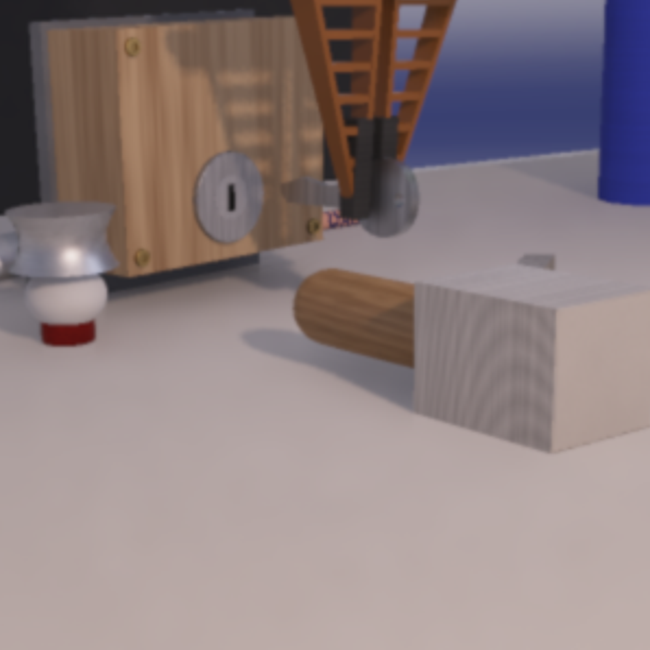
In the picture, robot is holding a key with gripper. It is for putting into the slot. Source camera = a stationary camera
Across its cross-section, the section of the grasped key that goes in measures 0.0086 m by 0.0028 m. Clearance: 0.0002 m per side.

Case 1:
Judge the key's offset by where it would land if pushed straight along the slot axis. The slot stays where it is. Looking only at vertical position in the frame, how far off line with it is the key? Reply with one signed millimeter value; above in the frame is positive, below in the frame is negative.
+4.8 mm
